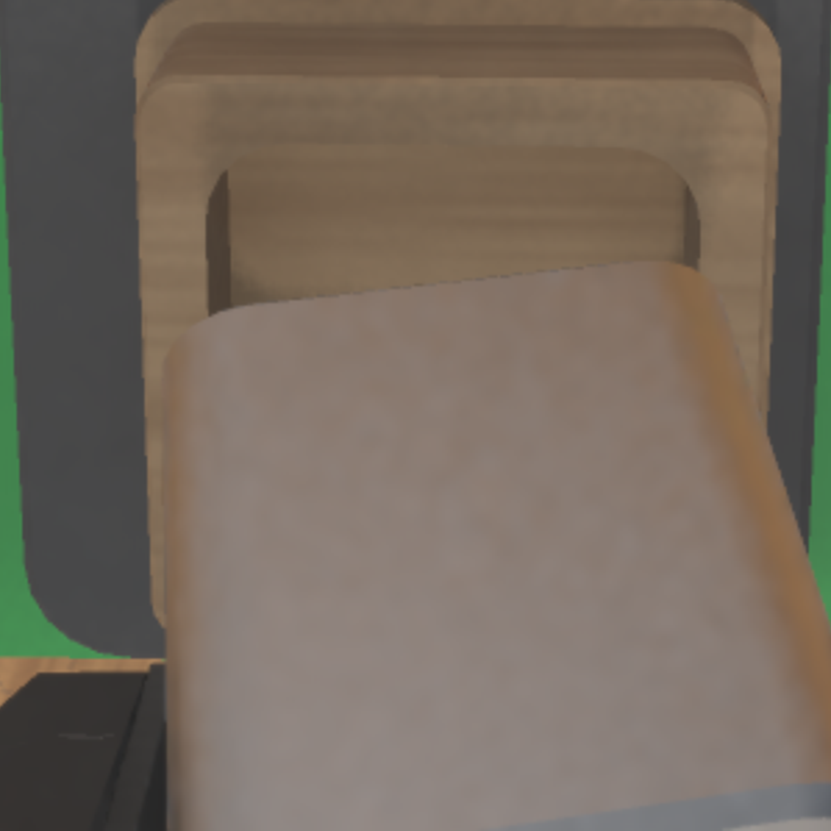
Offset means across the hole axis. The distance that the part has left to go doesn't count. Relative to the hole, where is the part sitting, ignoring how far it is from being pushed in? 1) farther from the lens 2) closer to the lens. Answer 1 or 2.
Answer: 2
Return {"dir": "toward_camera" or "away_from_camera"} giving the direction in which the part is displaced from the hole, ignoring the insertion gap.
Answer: {"dir": "toward_camera"}
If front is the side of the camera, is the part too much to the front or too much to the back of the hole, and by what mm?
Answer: Too much to the front, 1.9 mm.
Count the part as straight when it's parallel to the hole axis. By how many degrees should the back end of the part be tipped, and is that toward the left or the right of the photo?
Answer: 10°, toward the left.
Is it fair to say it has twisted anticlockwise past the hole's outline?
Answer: Yes
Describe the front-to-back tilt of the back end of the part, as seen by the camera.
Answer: Leaning away from the camera
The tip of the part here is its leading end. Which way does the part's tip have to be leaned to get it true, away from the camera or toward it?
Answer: Away
